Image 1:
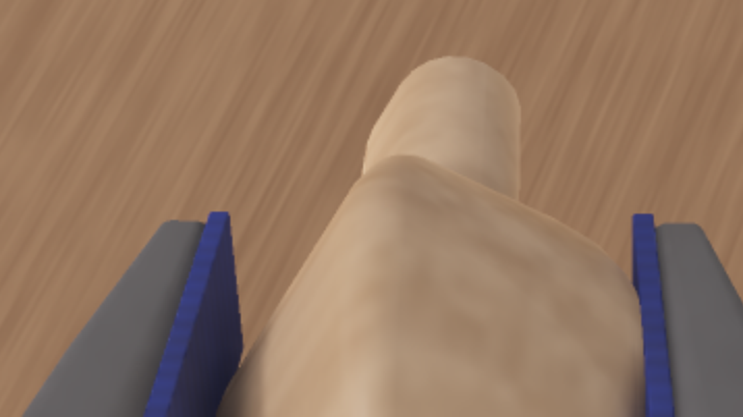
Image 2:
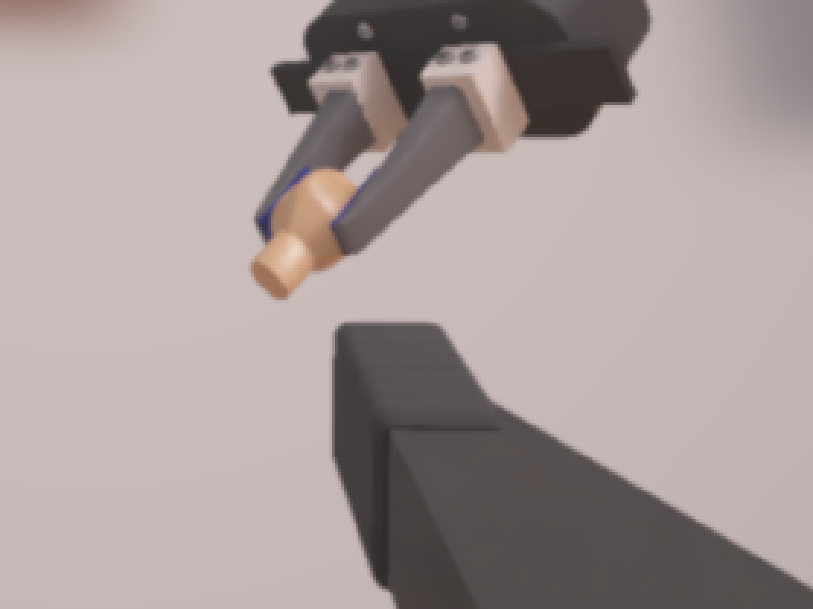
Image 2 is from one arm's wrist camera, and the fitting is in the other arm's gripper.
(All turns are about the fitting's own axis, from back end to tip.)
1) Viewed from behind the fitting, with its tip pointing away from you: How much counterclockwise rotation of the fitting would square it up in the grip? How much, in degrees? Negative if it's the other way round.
30
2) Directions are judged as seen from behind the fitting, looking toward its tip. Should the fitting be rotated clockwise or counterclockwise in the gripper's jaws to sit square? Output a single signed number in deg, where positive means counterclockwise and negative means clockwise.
30
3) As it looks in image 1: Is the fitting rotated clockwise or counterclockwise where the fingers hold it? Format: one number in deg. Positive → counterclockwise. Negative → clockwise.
-30
